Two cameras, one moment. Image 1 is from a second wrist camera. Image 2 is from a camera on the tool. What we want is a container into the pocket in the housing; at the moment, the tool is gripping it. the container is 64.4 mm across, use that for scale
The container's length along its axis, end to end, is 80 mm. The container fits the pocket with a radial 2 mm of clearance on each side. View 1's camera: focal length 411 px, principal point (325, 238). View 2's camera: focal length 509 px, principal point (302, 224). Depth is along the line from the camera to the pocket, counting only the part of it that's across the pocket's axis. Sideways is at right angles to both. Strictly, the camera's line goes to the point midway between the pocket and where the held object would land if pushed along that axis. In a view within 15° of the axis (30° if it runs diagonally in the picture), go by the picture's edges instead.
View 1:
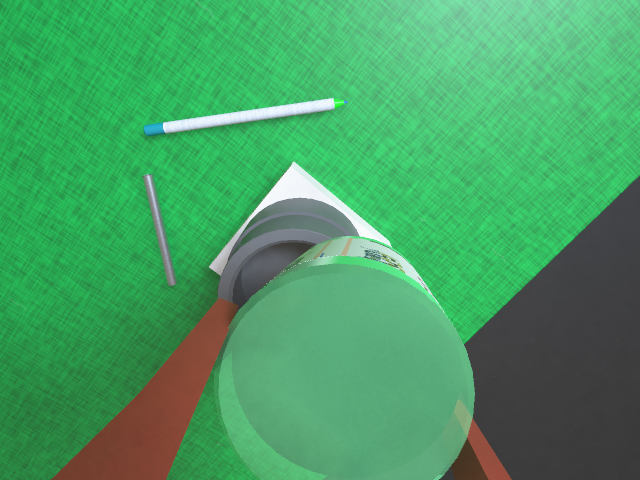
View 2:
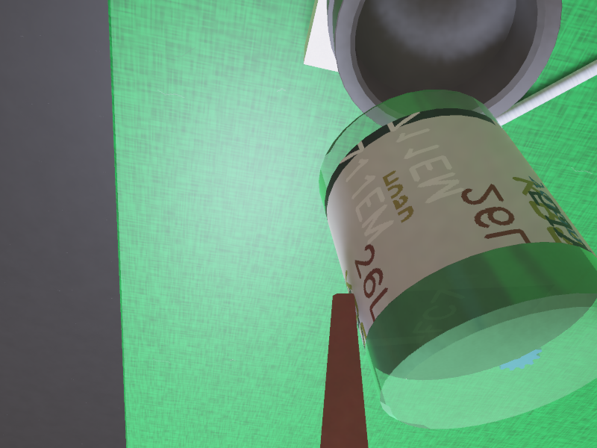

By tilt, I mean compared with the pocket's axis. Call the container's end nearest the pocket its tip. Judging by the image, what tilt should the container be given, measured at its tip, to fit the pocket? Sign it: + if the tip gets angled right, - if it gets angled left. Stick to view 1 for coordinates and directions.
-6°
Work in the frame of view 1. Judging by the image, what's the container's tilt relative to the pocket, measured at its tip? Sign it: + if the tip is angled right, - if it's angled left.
6°
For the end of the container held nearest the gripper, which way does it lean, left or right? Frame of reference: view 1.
left
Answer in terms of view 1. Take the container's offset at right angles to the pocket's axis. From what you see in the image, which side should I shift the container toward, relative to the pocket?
The left
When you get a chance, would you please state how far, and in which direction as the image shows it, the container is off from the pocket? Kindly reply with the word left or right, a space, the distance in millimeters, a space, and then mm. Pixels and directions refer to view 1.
right 28 mm
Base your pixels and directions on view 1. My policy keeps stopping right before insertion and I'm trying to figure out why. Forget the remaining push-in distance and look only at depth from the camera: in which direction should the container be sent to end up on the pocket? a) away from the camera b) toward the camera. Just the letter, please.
a
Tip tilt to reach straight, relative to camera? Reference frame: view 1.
13° toward the camera.
